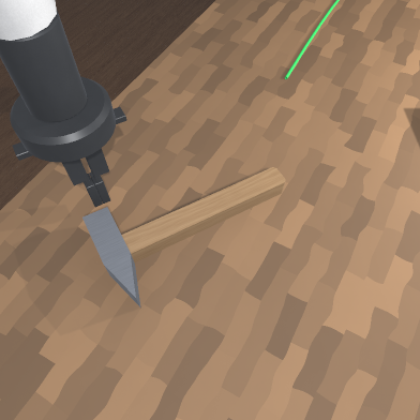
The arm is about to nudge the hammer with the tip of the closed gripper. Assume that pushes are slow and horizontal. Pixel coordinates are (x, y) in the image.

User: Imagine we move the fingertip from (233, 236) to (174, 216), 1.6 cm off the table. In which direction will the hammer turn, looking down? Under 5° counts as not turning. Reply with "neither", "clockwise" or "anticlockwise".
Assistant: anticlockwise
